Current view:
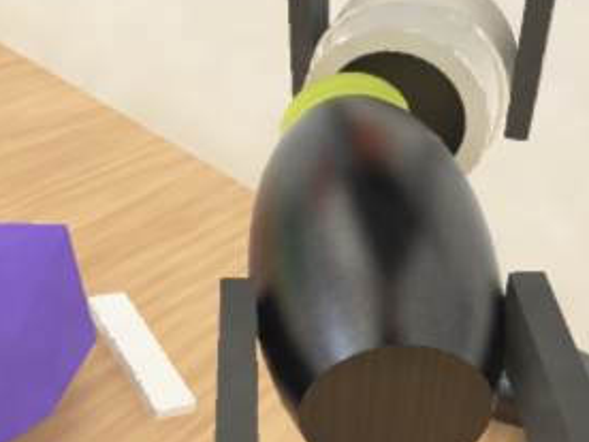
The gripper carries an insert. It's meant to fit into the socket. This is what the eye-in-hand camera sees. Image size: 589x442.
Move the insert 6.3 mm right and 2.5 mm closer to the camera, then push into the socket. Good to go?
No. Swing the insert's tail end 19° left and 7° farther from the camera, pivoting on its tip. Then make that move, and slide it straight in.
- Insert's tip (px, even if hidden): [345, 129]
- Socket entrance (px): [392, 119]
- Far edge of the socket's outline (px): [362, 173]
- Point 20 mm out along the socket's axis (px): [363, 178]
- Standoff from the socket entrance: 5.7 mm
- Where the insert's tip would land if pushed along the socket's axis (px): [353, 114]
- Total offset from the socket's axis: 6.8 mm
